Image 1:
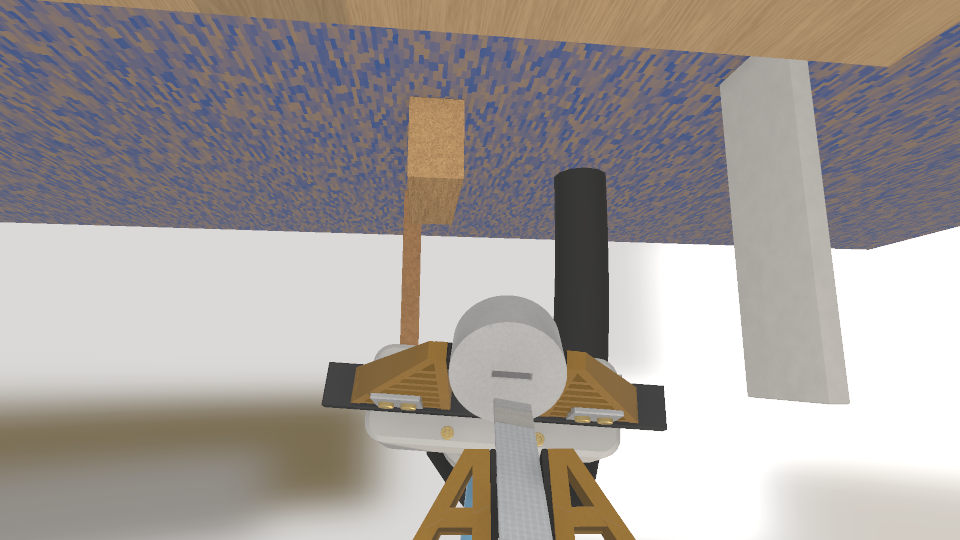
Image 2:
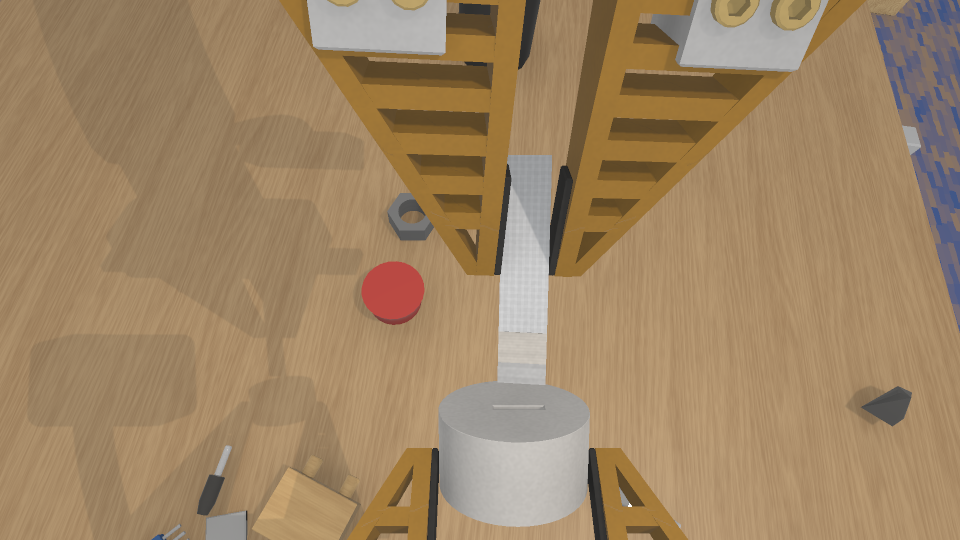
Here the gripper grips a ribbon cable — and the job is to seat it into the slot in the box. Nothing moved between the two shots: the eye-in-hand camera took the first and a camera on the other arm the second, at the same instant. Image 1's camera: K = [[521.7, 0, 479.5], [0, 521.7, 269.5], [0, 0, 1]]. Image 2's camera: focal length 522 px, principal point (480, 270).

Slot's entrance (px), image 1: (511, 375)
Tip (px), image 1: (512, 402)
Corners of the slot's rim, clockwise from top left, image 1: (492, 371), (531, 374), (531, 380), (491, 377)
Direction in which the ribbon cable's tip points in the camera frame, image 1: [0.00, -0.30, 0.95]
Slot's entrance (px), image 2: (518, 407)
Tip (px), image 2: (521, 382)
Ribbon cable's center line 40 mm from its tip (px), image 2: (526, 175)
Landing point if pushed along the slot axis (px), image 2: (521, 414)
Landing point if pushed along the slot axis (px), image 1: (511, 387)

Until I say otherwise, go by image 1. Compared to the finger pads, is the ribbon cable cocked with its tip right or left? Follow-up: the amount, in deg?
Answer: 0 deg

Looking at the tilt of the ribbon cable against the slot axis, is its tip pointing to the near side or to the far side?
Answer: Far side

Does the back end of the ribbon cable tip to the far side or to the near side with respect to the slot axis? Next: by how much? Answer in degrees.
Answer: Near side, 4 deg

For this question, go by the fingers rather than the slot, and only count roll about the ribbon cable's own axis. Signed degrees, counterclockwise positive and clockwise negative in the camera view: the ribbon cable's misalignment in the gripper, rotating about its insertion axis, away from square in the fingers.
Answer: -12°

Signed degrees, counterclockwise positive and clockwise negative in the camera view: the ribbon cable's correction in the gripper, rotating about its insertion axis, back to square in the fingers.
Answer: 12°

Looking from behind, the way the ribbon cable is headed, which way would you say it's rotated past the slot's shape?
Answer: Clockwise.

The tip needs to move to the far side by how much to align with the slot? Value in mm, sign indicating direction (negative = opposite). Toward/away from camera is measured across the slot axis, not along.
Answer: -3.6

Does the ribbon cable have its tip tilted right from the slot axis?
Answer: No
